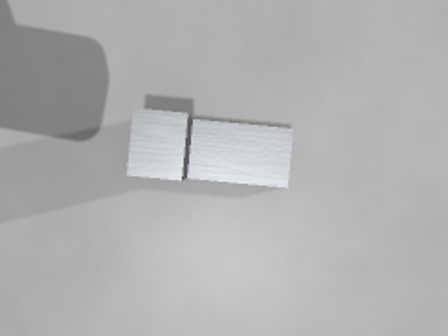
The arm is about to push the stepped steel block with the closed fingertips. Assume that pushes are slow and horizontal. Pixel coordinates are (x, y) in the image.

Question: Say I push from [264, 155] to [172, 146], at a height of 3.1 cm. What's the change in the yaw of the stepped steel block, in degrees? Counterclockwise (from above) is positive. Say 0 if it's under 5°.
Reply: 0
